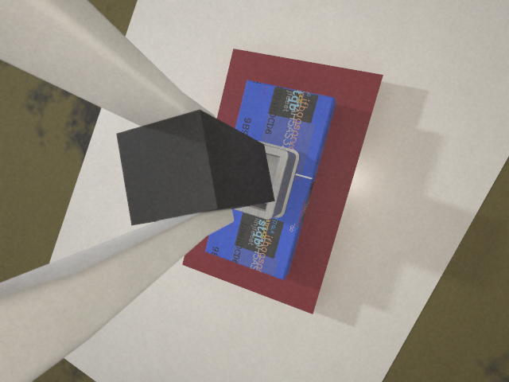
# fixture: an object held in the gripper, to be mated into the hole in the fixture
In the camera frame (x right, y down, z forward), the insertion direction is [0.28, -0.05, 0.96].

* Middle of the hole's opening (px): x=246, y=177
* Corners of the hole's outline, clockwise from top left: x=229, y=144, x=278, y=157, x=264, y=210, x=216, y=195
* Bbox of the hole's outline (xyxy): [216, 144, 278, 210]
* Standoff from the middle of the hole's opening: 27.0 mm
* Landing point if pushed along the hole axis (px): x=257, y=177
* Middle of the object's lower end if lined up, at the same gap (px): x=230, y=177
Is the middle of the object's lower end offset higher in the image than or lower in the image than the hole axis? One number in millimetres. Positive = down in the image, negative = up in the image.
0.7
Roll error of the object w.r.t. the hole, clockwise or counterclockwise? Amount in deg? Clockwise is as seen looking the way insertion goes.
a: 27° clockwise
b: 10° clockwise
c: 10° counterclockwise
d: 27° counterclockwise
d
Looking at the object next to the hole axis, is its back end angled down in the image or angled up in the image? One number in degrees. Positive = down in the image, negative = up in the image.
-3
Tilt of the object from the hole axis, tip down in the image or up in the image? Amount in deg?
Down, 3°
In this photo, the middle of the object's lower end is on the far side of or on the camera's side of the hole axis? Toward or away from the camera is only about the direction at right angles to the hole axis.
Camera's side
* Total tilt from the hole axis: 3°
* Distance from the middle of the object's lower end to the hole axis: 6.4 mm
